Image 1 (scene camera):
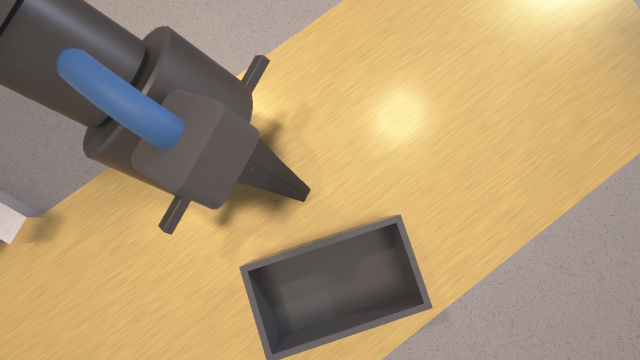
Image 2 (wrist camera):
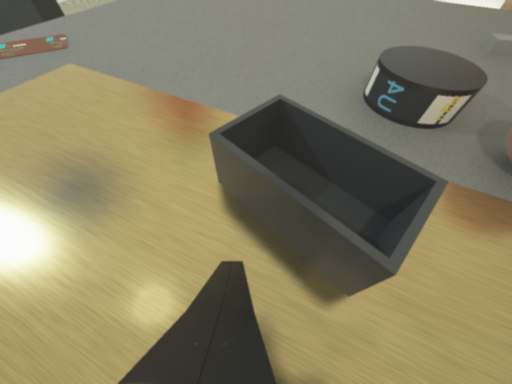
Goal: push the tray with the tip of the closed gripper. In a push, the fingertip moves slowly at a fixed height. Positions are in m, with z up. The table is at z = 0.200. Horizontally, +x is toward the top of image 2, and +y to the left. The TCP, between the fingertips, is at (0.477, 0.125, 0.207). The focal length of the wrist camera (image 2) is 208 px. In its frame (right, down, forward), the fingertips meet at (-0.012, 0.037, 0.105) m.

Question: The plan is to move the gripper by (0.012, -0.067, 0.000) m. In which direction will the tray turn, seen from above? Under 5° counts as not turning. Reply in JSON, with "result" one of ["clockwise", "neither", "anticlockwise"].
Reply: {"result": "anticlockwise"}
